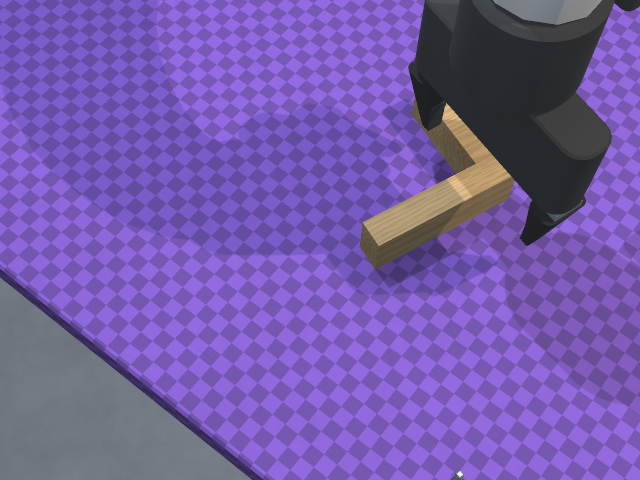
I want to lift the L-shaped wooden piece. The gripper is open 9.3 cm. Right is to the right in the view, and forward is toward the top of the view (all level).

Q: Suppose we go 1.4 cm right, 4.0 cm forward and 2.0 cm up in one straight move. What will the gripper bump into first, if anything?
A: Nothing
